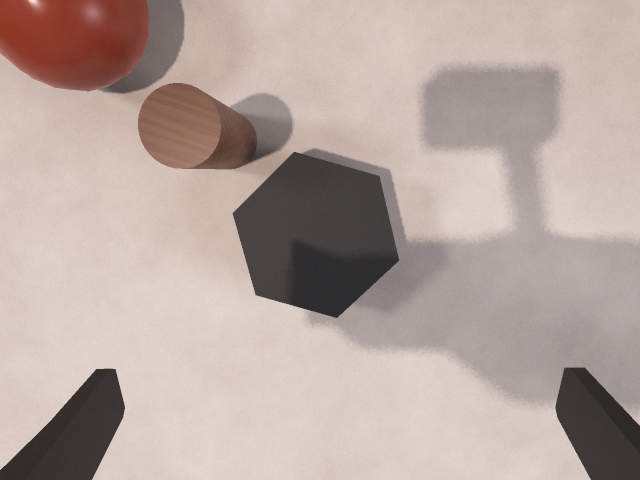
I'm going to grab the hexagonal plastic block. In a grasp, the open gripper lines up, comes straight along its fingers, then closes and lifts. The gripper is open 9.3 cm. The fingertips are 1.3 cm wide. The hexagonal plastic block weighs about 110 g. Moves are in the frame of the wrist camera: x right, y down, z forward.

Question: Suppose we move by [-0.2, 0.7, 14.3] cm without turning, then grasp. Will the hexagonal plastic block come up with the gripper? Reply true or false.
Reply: false

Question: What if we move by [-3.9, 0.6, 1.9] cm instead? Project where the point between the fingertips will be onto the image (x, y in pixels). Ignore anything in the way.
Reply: [180, 388]

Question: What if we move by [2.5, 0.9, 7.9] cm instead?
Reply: [394, 345]

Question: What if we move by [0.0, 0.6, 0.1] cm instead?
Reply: [336, 414]

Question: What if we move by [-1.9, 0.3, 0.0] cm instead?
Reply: [246, 402]

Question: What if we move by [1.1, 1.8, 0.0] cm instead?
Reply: [386, 474]

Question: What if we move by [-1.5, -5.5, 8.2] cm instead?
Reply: [290, 180]

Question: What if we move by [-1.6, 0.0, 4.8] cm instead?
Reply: [280, 339]
